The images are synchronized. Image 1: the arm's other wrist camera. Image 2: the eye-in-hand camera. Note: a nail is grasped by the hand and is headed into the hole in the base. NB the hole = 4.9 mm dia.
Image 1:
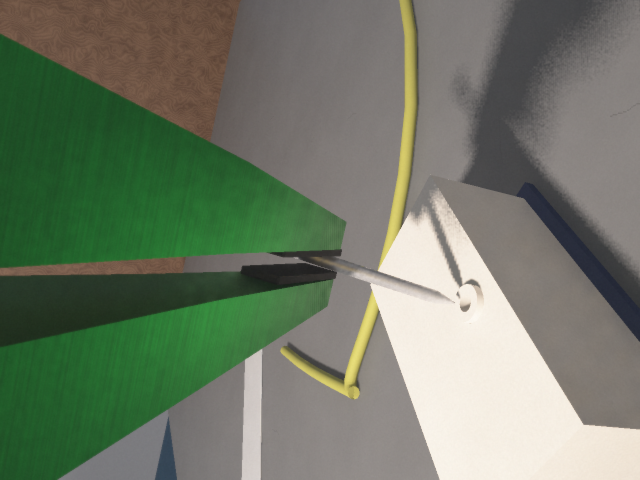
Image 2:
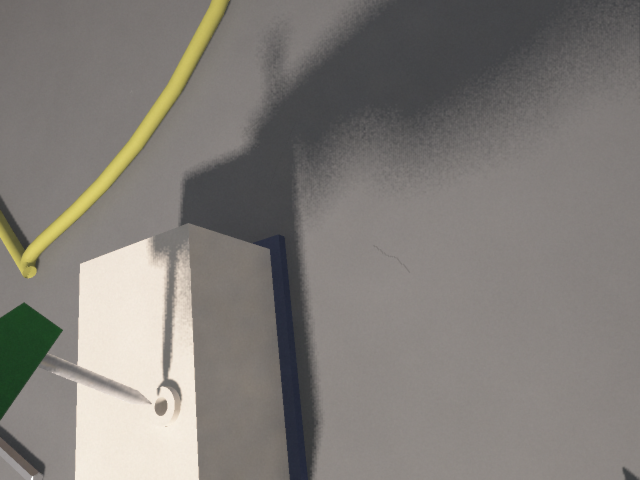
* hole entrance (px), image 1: (465, 303)
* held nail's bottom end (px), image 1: (454, 303)
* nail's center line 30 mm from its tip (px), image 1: (348, 268)
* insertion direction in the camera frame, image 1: [0.92, 0.18, 0.35]
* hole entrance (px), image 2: (161, 406)
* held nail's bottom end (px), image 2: (151, 403)
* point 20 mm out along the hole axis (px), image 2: (96, 408)
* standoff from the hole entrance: 2 mm
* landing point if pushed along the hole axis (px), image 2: (157, 403)
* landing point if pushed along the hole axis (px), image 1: (461, 304)

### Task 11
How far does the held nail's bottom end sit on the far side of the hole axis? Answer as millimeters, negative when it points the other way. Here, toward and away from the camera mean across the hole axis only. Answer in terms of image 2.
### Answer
1

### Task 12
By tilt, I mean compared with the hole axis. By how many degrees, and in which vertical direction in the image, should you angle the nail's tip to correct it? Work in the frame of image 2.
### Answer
20° up

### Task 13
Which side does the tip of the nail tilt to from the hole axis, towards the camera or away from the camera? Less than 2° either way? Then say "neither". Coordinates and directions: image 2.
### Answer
towards
